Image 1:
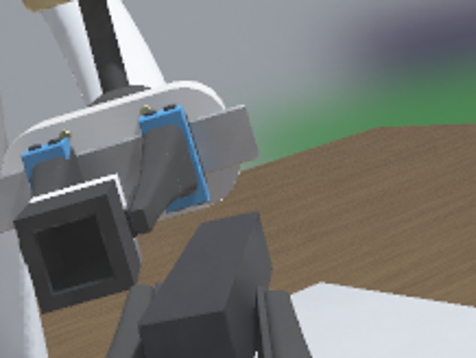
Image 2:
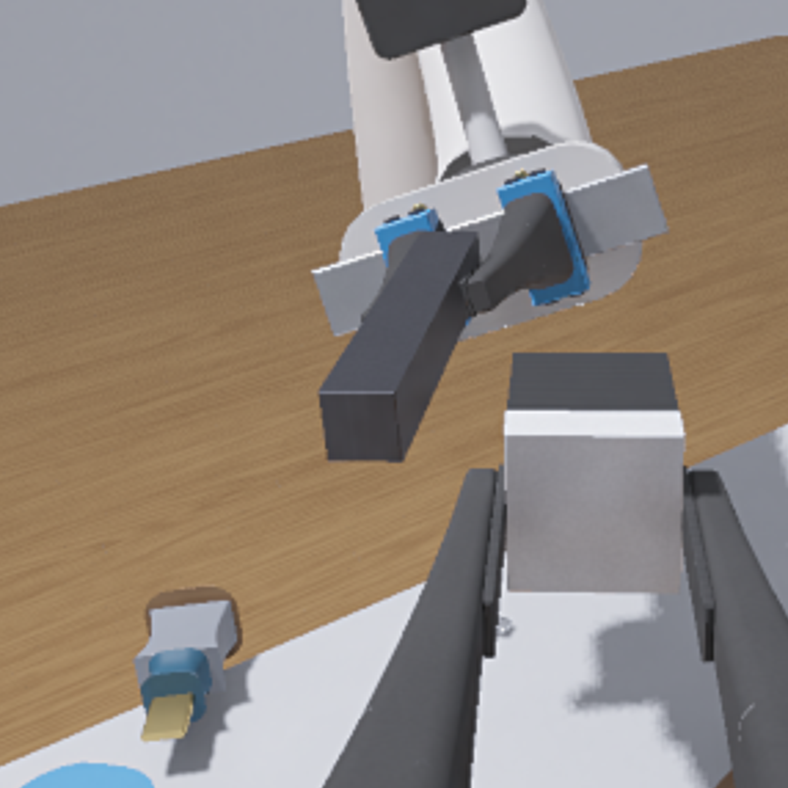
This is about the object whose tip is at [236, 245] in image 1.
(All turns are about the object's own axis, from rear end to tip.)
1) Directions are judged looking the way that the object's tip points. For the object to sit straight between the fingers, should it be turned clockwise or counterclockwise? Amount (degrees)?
clockwise, 15°

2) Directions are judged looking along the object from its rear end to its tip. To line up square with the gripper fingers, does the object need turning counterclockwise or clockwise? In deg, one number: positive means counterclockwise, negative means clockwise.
-15

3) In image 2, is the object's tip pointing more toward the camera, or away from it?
toward
